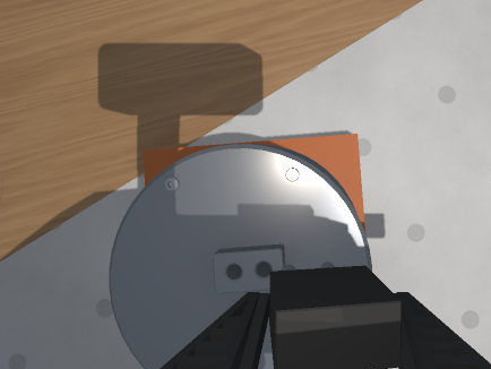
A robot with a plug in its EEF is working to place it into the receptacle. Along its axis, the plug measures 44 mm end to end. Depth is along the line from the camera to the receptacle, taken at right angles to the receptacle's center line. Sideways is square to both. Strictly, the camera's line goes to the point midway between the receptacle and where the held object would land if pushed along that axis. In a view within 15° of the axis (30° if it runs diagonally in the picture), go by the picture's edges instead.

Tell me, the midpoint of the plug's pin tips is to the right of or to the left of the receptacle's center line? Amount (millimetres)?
18.9 mm right
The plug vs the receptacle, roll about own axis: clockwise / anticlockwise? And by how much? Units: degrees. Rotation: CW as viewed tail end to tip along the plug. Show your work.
Across its tip, its midline runs from (280,272) to (334,269)
Matched to the receptacle, that would run from (281,274) to (334,267)
So it's rolled about 4° clockwise
So: 4° clockwise
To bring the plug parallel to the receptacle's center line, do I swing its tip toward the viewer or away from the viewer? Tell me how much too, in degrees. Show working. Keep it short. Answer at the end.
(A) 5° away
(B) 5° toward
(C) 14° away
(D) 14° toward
Tip at (308,270)
30 mm back along its center line: (326,310)
If it were straight, that would be at (301,313)
The difference has a component of 11.8 px toward the viewer
At about 4.45 px/mm, that's 11.8 / 4.45 = 2.7 mm
Its tail end leans asin(2.7 / 30) = 5° that way, so its tip points away from the viewer
So: B
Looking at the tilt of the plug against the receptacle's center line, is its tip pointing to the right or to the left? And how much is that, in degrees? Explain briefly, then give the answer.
Tip at (308,270)
30 mm back along its center line: (326,310)
If it were straight, that would be at (301,313)
The difference has a component of 22.9 px to the right
At about 4.4 px/mm, that's 22.9 / 4.4 = 5.2 mm
Its tail end leans asin(5.2 / 30) = 10° that way, so its tip points to the left
So: 10° left
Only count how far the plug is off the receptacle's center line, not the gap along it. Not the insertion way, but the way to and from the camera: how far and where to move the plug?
21.6 mm farther from the camera
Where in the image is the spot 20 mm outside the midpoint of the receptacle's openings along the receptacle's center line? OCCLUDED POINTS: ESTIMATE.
(236,289)
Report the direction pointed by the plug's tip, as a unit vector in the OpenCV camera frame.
[-0.19, 0.04, 0.98]
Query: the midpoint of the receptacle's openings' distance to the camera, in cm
16.7 cm
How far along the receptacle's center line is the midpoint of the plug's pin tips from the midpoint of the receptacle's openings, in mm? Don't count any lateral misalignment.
37.7 mm
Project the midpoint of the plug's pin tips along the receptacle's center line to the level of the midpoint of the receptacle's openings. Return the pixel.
(312,240)
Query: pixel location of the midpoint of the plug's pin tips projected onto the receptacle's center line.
(222,311)
